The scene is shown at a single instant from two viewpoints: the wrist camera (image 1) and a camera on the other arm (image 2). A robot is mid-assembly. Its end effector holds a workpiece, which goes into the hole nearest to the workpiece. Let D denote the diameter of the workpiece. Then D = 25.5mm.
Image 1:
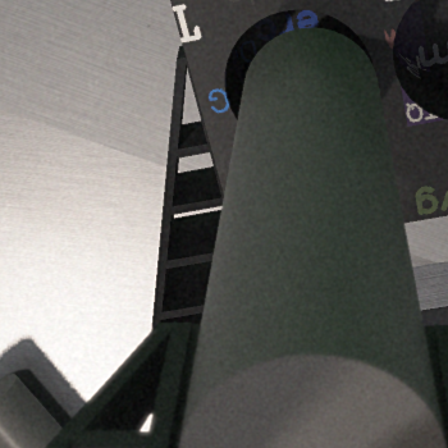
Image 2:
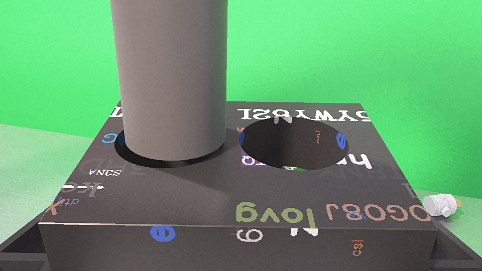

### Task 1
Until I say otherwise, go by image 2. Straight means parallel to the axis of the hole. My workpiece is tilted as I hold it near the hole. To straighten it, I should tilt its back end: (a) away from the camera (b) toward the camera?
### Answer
b

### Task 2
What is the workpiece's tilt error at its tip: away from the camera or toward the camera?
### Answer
The tip is off by 2° toward the camera.

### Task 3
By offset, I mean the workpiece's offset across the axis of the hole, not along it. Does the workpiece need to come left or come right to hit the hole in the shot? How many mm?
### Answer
Left, 1.5 mm

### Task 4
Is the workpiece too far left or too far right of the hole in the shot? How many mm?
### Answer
Right, 1.5 mm

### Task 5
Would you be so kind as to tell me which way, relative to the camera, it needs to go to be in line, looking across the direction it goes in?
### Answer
Away from the camera
